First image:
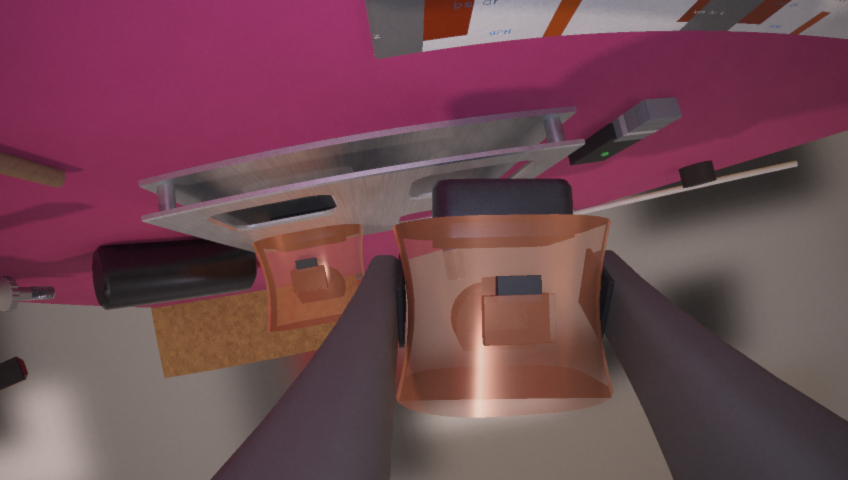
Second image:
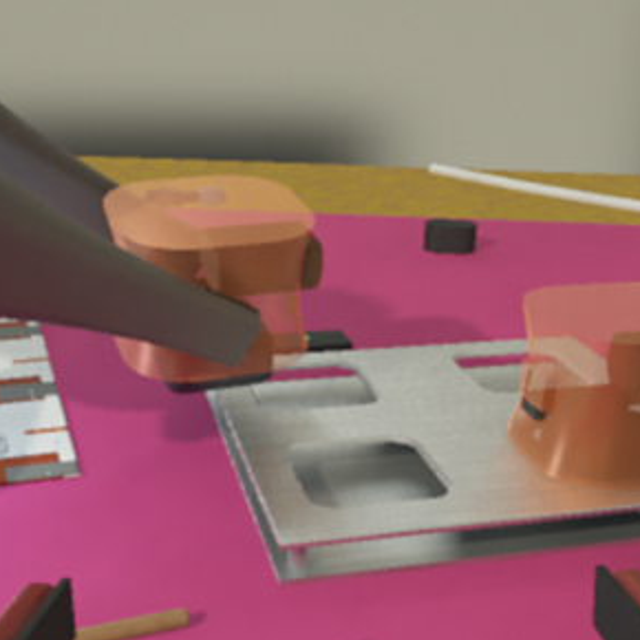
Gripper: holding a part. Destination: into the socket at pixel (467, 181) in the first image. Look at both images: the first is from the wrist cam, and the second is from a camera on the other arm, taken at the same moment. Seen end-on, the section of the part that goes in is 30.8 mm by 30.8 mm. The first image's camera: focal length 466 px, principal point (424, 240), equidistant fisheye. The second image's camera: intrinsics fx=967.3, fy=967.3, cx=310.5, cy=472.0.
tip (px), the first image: (495, 191)
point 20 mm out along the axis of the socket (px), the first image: (480, 245)
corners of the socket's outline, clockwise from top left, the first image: (416, 178), (539, 159), (505, 184), (407, 201)
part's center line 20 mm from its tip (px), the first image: (498, 275)
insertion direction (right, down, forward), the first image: [-0.19, -0.98, 0.07]
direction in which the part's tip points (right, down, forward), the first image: [-0.02, -1.00, 0.09]
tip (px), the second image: (209, 363)
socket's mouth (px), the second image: (310, 384)
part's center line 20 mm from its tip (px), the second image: (209, 300)
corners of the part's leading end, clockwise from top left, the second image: (148, 345), (243, 334), (273, 382), (171, 396)
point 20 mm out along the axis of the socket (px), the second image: (311, 320)
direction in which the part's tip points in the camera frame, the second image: [-0.06, 0.81, 0.59]
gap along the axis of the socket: 9.1 mm
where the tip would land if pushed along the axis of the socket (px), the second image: (210, 392)
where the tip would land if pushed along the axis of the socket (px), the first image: (488, 155)

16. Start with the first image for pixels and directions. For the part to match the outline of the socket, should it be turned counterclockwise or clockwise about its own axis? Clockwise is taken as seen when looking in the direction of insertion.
clockwise

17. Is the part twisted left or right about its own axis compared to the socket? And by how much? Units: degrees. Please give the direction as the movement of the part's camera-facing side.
7° left

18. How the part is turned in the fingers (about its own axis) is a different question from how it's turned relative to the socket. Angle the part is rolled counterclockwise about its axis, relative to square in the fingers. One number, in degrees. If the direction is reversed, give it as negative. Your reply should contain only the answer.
1

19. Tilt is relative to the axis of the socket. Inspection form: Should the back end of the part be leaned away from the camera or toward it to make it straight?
The back end should be leaned 3° away from the camera.

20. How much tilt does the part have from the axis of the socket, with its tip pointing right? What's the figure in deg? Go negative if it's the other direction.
9

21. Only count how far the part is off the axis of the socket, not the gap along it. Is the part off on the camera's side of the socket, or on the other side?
the camera's side

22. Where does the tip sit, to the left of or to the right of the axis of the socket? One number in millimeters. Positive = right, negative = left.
6.9
